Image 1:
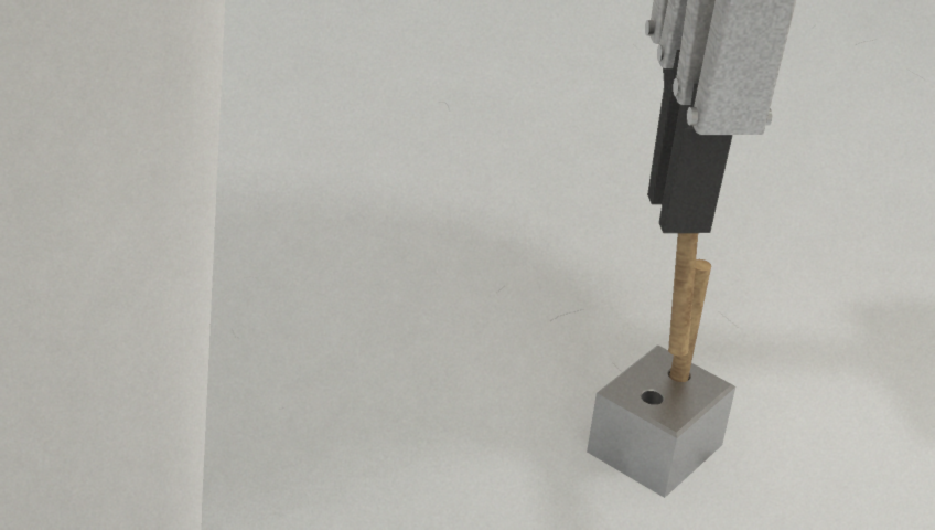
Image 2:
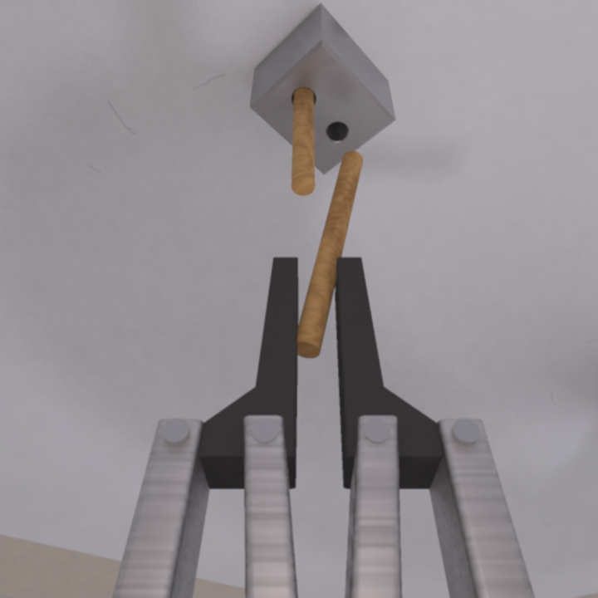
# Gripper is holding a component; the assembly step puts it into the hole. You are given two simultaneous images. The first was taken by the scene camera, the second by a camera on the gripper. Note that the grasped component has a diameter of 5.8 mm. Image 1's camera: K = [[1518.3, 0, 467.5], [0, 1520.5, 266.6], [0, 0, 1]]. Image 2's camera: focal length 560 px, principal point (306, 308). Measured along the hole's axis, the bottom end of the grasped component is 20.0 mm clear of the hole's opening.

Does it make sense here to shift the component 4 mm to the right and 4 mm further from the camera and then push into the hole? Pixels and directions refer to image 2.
Not yet. That move goes the wrong way. Tilt the component's rear end 11.5° to the right, pivoting on its tip. Move the component 4 mm to the left and 4 mm further from the camera. Then push it straight in.
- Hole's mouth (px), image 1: (652, 396)
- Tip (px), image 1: (678, 351)
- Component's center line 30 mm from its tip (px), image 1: (686, 257)
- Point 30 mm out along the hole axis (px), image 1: (667, 317)
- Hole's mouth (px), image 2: (337, 132)
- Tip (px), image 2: (352, 159)
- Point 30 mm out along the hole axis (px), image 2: (341, 193)
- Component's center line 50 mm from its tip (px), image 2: (319, 295)
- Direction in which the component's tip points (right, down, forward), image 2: [0.20, -0.77, 0.61]
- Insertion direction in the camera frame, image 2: [0.00, -0.76, 0.65]
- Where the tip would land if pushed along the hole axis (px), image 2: (349, 120)
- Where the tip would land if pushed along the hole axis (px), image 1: (667, 403)
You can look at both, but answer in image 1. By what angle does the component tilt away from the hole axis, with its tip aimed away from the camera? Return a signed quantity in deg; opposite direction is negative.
-10.0
